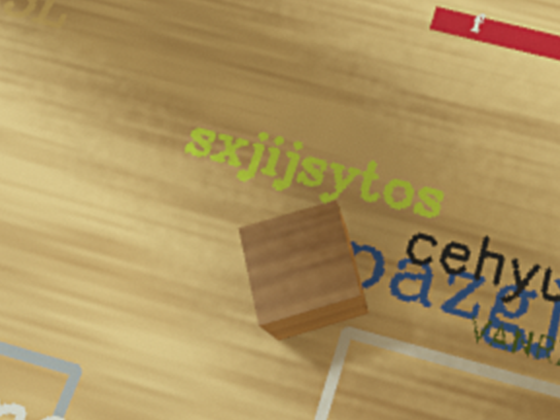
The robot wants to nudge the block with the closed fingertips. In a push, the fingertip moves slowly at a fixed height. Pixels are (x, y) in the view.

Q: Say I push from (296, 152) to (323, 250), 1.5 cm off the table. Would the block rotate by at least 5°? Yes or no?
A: Yes
